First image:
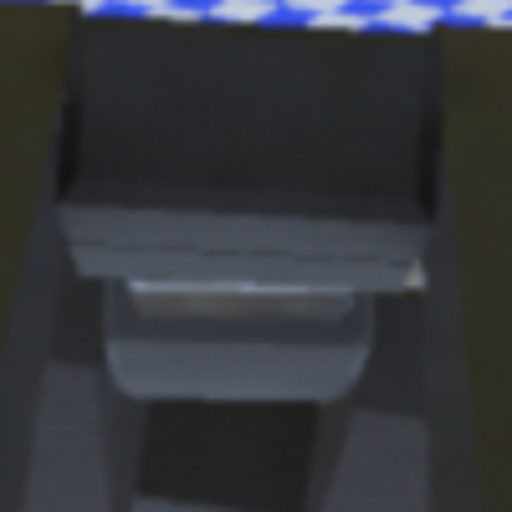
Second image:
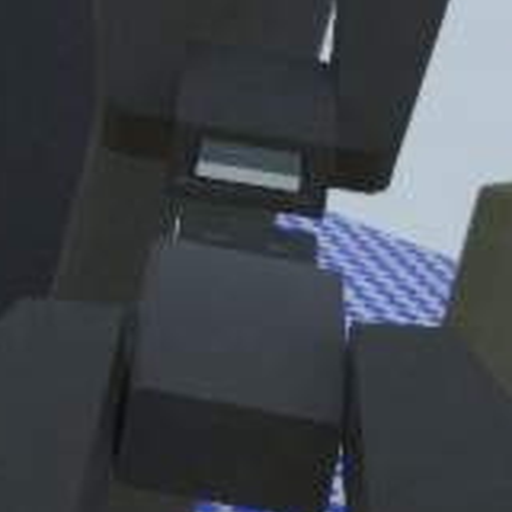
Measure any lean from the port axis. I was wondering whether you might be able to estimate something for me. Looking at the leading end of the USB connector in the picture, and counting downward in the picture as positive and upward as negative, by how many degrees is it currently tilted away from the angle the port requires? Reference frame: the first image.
-2°
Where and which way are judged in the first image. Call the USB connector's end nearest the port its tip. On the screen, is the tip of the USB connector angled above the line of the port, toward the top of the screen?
Yes
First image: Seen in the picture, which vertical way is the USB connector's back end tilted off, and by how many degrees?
Down, 2°
